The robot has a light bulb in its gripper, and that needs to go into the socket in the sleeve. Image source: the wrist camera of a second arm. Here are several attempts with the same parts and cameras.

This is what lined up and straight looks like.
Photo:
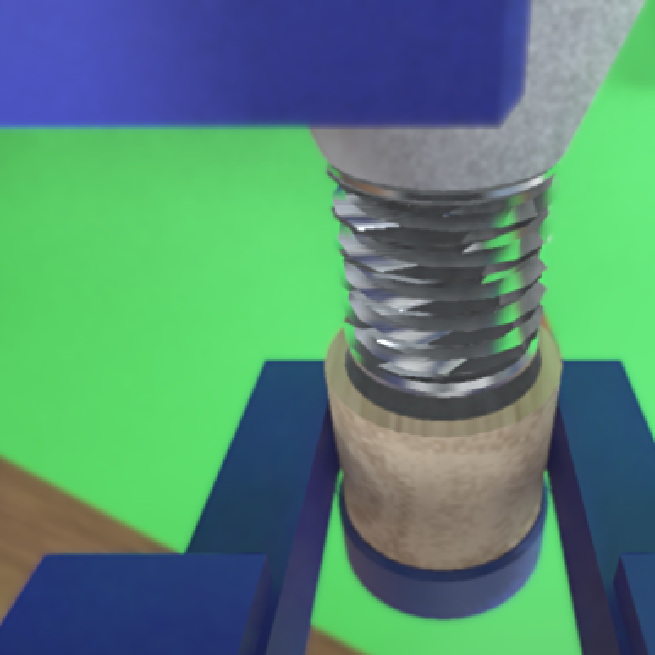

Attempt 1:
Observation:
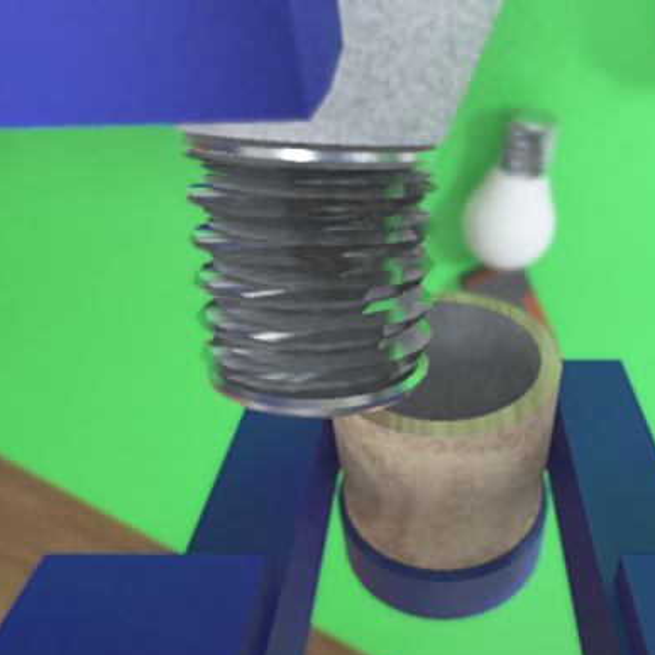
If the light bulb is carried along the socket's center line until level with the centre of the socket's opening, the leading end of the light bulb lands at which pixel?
[325, 406]
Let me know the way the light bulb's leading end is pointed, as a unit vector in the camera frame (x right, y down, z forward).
[-0.06, 0.90, 0.43]
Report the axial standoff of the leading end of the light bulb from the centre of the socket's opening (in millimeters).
5.4 mm

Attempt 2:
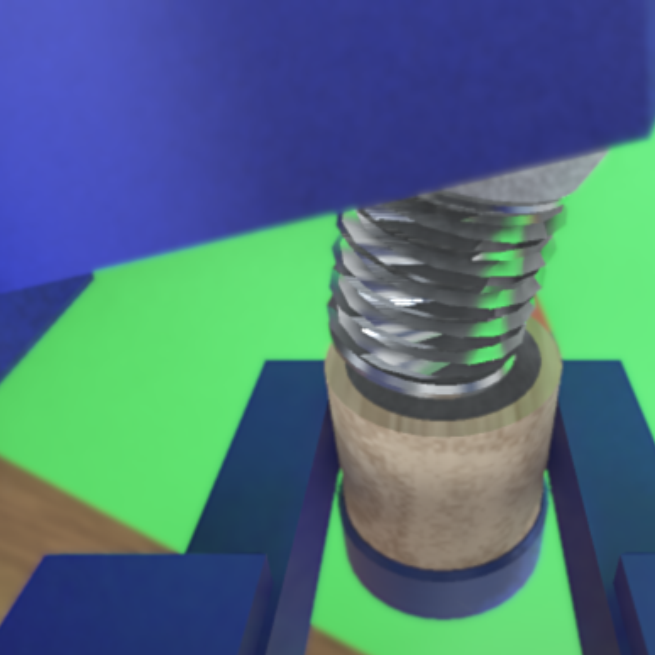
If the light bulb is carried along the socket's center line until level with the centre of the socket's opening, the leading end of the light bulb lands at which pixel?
[422, 354]
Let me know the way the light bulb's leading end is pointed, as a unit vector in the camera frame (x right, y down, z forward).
[-0.20, 0.73, 0.65]
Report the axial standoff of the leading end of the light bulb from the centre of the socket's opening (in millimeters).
2.6 mm

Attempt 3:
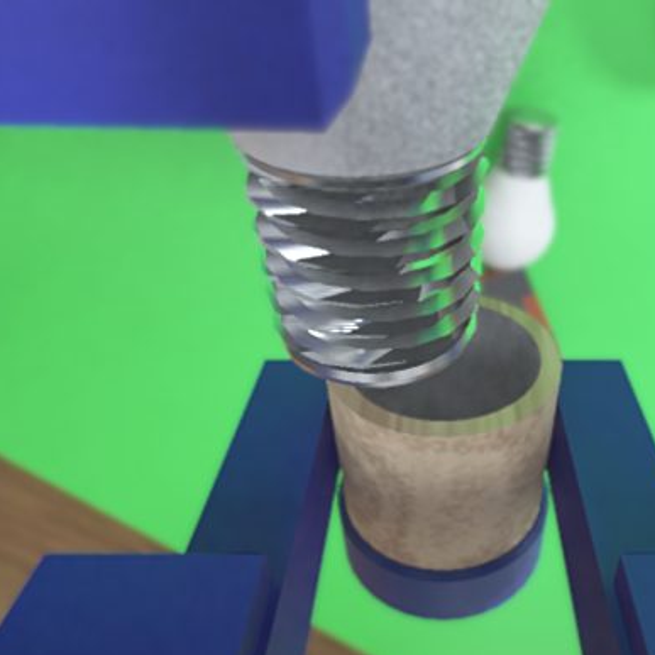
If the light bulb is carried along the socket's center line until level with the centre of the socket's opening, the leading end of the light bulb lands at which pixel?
[381, 359]
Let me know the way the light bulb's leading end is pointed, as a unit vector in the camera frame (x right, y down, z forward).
[-0.01, 0.71, 0.71]
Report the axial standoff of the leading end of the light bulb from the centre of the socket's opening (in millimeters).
5.7 mm

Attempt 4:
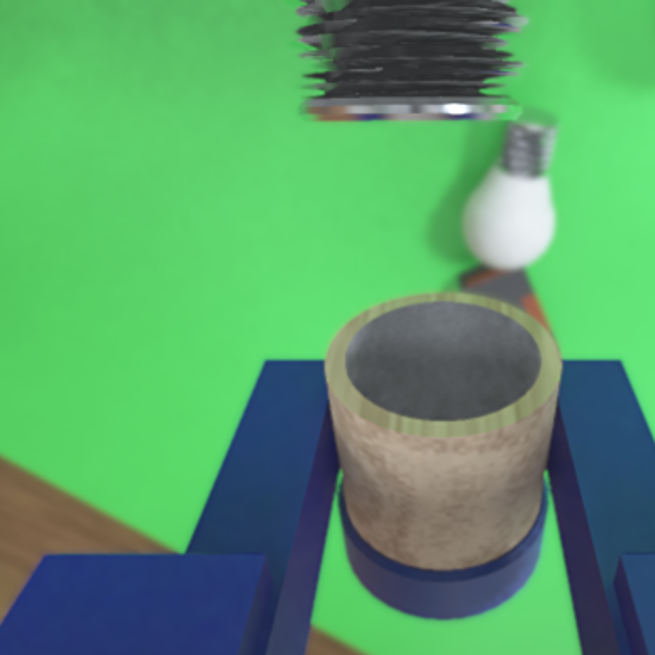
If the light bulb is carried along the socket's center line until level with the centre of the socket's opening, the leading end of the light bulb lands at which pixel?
[417, 330]
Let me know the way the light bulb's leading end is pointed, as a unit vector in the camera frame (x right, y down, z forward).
[0.01, 0.91, 0.40]
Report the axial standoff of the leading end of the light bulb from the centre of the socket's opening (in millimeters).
28.7 mm

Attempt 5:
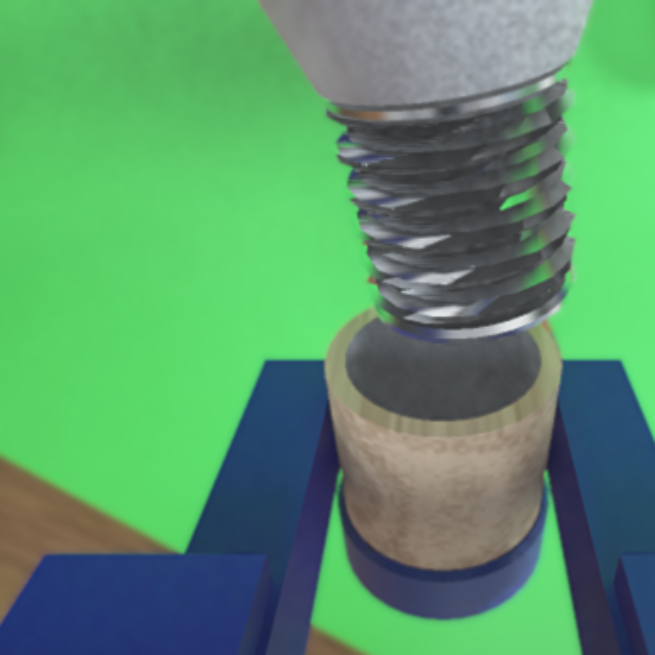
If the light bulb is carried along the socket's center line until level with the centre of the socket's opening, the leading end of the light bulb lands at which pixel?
[470, 353]
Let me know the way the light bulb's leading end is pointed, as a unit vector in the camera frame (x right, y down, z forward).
[0.14, 0.76, 0.63]
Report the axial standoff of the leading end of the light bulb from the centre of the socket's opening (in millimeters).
9.9 mm

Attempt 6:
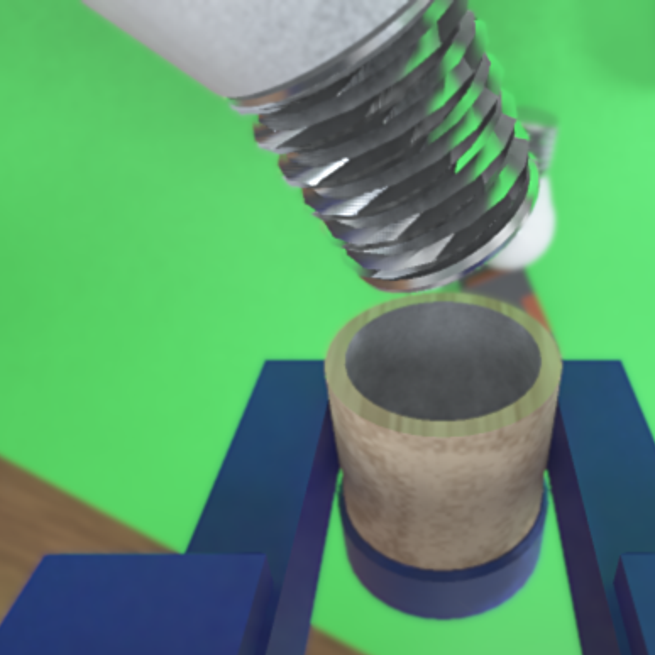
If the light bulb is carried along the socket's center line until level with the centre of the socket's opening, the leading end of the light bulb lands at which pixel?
[443, 338]
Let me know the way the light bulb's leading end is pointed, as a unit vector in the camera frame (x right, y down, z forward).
[0.42, 0.56, 0.71]
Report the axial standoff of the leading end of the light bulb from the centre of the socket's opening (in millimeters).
17.7 mm

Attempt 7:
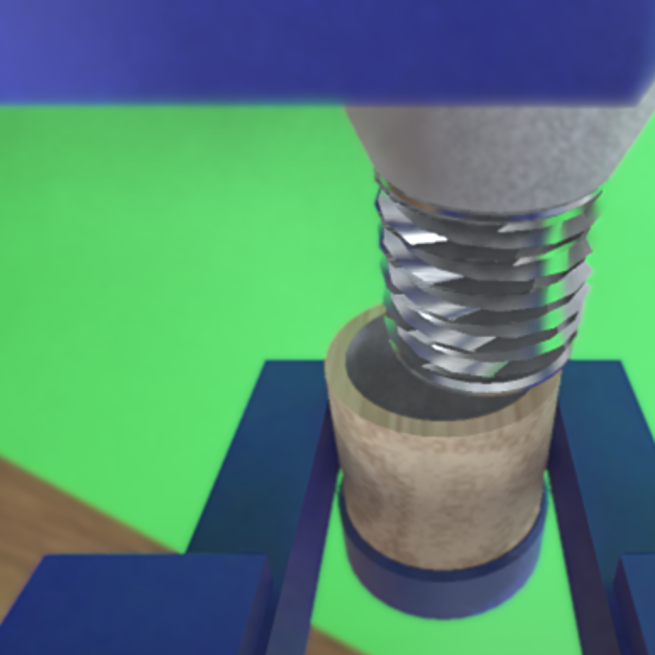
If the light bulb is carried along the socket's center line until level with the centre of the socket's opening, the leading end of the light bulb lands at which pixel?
[481, 347]
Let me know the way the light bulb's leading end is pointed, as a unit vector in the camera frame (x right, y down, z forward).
[0.00, 0.67, 0.74]
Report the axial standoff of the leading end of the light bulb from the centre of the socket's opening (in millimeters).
2.8 mm
